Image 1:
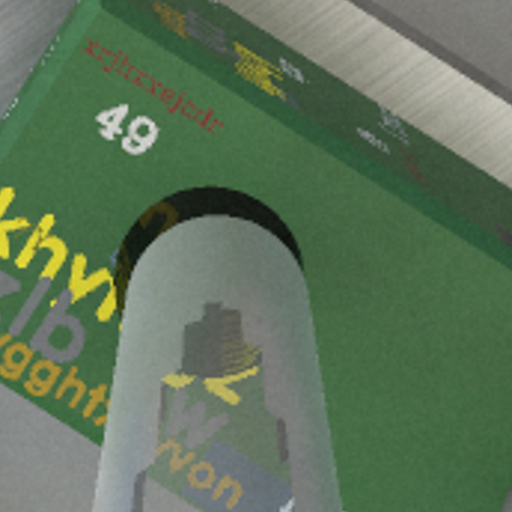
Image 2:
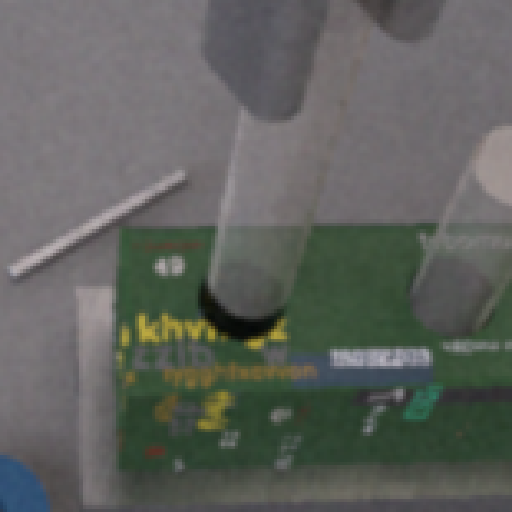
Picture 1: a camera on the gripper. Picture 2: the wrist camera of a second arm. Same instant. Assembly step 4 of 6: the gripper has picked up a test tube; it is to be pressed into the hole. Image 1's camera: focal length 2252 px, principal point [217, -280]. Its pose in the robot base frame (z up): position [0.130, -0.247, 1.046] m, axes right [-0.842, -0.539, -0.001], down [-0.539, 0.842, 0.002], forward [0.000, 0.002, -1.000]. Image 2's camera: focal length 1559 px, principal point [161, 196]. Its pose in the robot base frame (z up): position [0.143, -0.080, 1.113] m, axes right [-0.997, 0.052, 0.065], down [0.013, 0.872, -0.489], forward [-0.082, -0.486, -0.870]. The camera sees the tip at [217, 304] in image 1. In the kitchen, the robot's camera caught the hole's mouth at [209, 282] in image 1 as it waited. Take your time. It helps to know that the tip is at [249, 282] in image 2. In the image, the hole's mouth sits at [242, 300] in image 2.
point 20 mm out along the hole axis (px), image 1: [208, 346]
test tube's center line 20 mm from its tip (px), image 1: [217, 372]
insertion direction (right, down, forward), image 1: [0.00, 0.00, 1.00]
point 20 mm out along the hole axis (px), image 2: [254, 251]
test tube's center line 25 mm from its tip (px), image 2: [266, 216]
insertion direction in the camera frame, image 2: [-0.07, 0.49, 0.87]
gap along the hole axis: 7.2 mm
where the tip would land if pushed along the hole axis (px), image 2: [245, 299]
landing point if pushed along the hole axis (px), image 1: [217, 282]
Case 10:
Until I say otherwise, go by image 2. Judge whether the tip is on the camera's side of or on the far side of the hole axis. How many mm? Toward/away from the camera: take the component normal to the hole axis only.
0.5 mm to the far side
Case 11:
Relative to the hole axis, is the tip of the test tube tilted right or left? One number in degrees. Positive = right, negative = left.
0
